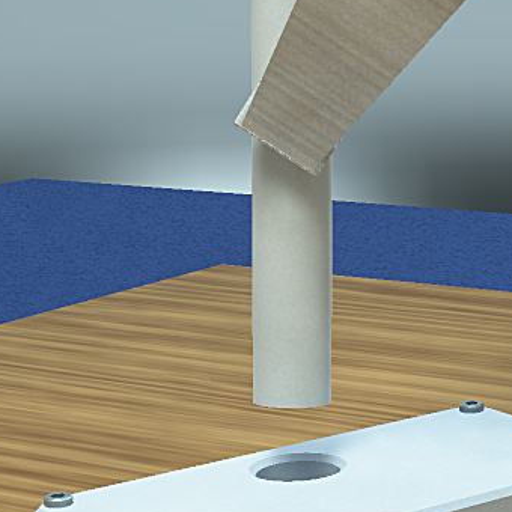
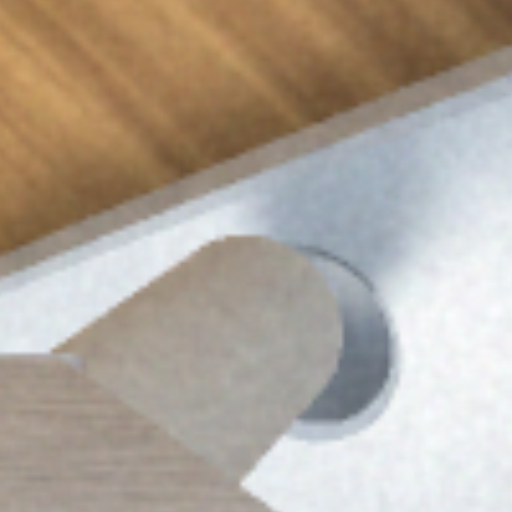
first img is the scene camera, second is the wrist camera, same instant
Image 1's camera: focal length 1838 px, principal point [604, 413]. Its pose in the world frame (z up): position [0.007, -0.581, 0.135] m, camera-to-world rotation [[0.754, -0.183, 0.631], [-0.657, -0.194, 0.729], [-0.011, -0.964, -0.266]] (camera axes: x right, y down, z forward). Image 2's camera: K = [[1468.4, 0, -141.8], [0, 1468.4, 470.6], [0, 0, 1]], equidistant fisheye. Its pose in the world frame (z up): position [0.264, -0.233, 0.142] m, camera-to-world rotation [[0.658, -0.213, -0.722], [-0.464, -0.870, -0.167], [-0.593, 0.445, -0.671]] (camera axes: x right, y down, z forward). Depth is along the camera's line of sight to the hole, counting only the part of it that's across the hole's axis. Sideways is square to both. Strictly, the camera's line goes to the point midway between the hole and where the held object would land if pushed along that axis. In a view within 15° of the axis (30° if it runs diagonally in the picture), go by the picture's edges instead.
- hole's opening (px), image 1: [297, 466]
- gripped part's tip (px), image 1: [292, 401]
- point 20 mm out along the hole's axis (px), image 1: [292, 373]
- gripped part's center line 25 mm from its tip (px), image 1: [292, 282]
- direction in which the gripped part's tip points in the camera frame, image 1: [-0.03, 0.99, 0.16]
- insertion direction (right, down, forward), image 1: [0.01, 0.96, 0.27]
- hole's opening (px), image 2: [300, 345]
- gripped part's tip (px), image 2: [252, 326]
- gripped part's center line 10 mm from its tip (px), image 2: [211, 363]
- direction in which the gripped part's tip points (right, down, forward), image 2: [0.55, -0.37, 0.75]
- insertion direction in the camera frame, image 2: [0.59, -0.45, 0.67]
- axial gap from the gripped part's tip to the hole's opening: 12 mm
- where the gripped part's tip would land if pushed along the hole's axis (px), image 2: [302, 277]
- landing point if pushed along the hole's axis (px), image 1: [295, 457]
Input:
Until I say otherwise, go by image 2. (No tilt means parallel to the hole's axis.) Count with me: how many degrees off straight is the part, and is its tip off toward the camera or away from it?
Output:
6 degrees, away from the camera.
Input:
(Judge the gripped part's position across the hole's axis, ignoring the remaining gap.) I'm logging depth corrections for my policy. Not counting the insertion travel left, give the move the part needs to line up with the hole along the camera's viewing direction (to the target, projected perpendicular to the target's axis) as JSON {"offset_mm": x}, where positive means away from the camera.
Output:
{"offset_mm": 5}
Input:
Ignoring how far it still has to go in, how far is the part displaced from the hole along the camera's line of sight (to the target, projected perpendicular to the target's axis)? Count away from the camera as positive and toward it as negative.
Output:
-5 mm
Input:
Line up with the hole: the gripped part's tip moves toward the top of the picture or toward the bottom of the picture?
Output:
down
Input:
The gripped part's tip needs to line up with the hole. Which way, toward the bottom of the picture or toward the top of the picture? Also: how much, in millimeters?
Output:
down, 4 mm
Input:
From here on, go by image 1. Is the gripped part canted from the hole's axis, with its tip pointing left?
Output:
yes
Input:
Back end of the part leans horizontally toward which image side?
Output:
Right
